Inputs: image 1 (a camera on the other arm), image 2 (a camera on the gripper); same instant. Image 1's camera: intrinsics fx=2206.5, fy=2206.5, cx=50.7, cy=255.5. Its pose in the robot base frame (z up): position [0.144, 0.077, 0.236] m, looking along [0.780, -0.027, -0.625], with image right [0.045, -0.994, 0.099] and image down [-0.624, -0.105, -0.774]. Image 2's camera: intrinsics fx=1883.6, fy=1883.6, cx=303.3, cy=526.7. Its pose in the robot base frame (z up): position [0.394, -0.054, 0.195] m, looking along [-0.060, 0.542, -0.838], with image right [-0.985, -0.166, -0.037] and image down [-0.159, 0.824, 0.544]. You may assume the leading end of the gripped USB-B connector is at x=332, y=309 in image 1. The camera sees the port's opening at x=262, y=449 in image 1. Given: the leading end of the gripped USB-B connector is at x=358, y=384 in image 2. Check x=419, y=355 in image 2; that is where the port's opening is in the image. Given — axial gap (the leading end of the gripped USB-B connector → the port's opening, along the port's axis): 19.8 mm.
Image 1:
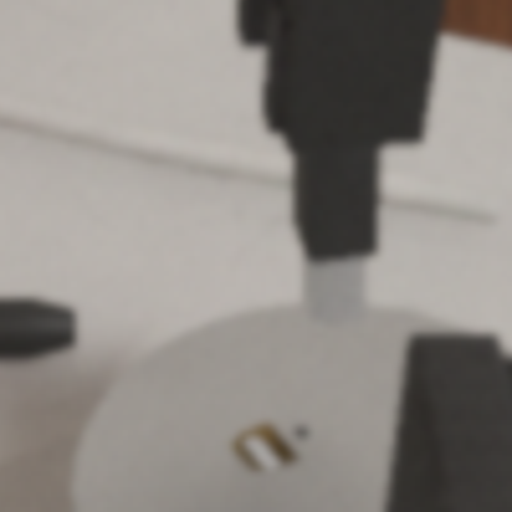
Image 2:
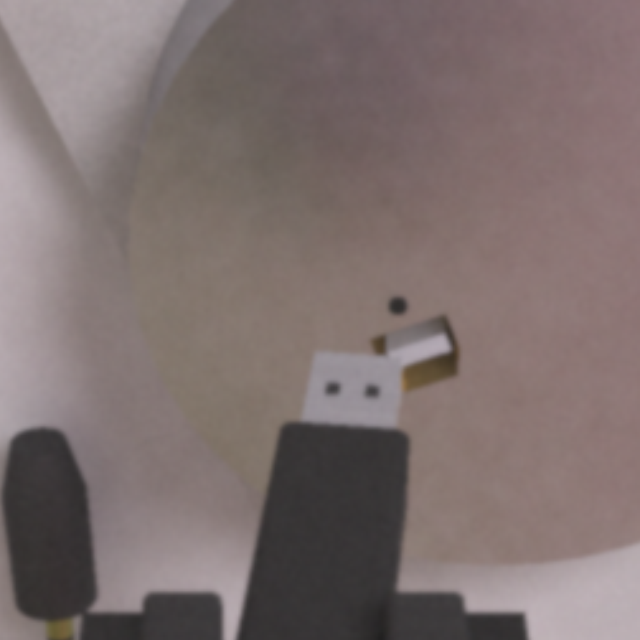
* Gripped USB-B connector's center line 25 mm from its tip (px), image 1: x=335, y=158
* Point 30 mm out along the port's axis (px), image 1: x=278, y=294
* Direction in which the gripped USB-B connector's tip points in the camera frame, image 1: [0.06, 0.82, 0.57]
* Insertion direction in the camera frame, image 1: [-0.01, 0.75, 0.67]
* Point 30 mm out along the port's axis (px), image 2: x=435, y=535
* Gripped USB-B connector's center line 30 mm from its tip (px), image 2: x=321, y=607
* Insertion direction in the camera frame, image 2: [0.00, -0.62, 0.78]
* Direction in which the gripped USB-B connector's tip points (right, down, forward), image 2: [0.12, -0.66, 0.75]
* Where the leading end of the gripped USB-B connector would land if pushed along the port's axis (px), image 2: x=353, y=274
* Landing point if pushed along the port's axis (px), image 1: x=319, y=408
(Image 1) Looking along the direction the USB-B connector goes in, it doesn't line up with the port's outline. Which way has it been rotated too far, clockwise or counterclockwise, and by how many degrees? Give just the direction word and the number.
clockwise 21.5
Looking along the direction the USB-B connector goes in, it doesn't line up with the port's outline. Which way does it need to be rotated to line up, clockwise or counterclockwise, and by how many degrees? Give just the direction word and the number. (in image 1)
counterclockwise 21.5
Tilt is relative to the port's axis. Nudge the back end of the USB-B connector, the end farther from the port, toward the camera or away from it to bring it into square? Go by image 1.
Toward the camera
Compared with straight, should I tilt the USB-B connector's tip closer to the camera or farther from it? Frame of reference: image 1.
Farther from the camera.
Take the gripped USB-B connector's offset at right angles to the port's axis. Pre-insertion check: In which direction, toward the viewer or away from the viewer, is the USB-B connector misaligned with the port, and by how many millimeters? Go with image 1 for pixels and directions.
Away from the viewer, 9 mm
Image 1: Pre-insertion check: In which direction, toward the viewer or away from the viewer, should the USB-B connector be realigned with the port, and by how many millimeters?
Toward the viewer, 9 mm
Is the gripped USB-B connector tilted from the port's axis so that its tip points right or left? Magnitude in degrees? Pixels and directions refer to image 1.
Right, 4.7°
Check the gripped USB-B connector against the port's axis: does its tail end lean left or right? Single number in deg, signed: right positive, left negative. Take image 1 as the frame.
-4.7
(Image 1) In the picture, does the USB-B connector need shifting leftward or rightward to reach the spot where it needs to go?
It needs shifting leftward.
